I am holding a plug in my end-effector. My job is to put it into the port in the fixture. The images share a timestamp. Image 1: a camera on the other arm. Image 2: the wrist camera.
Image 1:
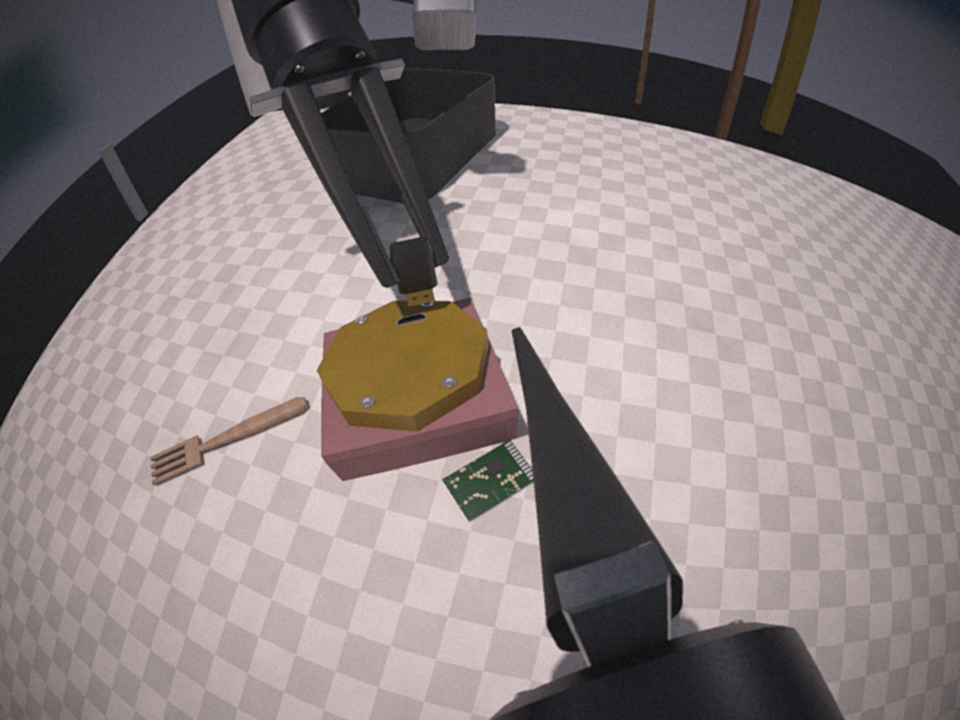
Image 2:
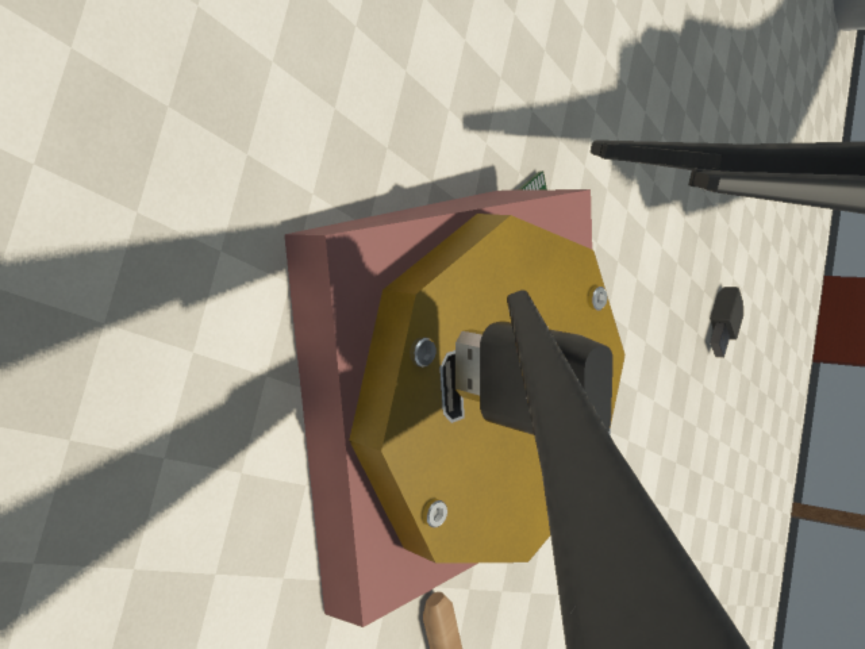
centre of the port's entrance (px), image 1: [411, 318]
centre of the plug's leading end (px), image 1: [421, 301]
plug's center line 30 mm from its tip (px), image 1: [409, 250]
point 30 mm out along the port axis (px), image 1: [399, 269]
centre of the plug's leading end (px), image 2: [462, 363]
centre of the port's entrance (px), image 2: [451, 387]
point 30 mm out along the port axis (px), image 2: [561, 413]
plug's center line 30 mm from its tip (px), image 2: [579, 391]
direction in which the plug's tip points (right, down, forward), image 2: [-0.69, -0.13, 0.71]
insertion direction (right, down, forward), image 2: [-0.69, -0.11, 0.71]
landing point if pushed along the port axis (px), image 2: [439, 358]
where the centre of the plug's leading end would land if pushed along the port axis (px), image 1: [423, 312]
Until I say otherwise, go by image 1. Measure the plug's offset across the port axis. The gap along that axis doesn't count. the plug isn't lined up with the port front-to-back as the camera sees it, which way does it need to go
forward, toward the camera
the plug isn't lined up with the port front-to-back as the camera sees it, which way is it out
back, away from the camera
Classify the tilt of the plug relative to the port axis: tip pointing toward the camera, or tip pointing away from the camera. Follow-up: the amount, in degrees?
0°
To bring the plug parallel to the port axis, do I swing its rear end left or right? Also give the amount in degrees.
right, 1°
